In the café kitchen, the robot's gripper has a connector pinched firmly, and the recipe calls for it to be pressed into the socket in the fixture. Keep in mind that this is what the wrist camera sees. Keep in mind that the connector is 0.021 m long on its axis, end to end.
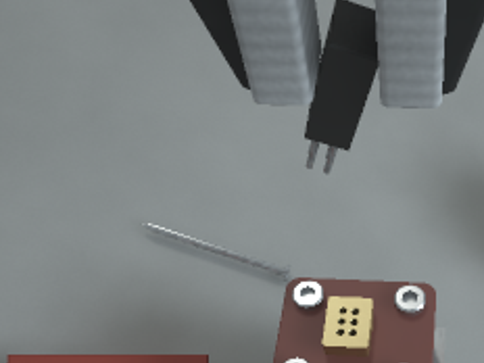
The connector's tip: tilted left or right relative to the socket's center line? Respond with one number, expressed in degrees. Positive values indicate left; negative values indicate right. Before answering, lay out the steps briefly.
Tip at [320, 155]
20 mm back along its center line: [355, 35]
If it were straight, that would be at [298, 26]
The difference has a component of 55.2 px right
At about 8.58 px/mm, that's 55.2 / 8.58 = 6.4 mm
Its tail end leans asin(6.4 / 20) = 19° that way, so its tip points left
Answer: 19
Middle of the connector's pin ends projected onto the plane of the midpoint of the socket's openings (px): [347, 321]
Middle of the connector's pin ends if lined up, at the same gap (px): [319, 155]
